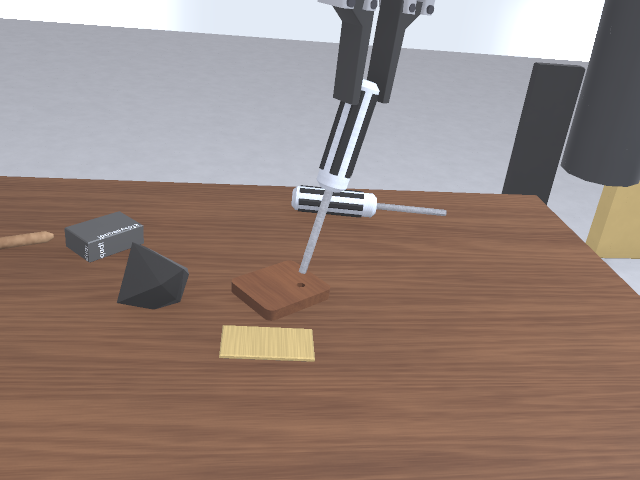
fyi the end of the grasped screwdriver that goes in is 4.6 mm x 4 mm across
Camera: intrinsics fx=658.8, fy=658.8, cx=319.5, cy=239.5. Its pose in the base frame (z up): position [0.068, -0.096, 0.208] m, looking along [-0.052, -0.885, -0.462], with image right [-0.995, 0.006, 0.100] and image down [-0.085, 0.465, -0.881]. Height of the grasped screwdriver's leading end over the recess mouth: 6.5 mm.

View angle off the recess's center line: 58.4 degrees
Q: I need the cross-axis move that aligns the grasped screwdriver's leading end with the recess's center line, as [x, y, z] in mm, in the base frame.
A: [0.2, 3.4, 0.0]
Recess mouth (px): (300, 285)
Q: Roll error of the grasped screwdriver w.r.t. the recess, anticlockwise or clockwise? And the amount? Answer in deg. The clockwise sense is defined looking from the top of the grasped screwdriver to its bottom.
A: Can't tell exactly from this view: somewhere between 45.0 degrees clockwise and 10.0 degrees anticlockwise. A closer look or another angle would help.
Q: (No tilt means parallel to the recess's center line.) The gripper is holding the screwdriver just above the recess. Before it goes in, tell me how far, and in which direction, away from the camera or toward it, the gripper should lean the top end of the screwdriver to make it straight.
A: 10.2 degrees, toward the camera
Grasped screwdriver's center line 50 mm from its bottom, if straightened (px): (310, 193)
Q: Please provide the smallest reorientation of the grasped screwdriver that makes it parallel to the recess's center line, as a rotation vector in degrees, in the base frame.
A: [-10, 12, 0]
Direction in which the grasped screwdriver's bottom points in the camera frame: [-0.30, 0.91, 0.29]
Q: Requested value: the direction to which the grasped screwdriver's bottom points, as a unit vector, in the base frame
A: [0.21, 0.17, -0.96]
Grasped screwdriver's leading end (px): (302, 272)
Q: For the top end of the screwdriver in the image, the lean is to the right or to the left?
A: right
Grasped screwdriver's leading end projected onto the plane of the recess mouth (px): (301, 281)
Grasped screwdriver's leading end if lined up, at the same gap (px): (301, 275)
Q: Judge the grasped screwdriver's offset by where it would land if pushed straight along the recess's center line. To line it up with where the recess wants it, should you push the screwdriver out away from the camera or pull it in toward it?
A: Pull in
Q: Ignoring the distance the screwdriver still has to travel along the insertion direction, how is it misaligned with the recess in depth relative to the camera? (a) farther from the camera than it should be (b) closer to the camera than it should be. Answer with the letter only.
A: a
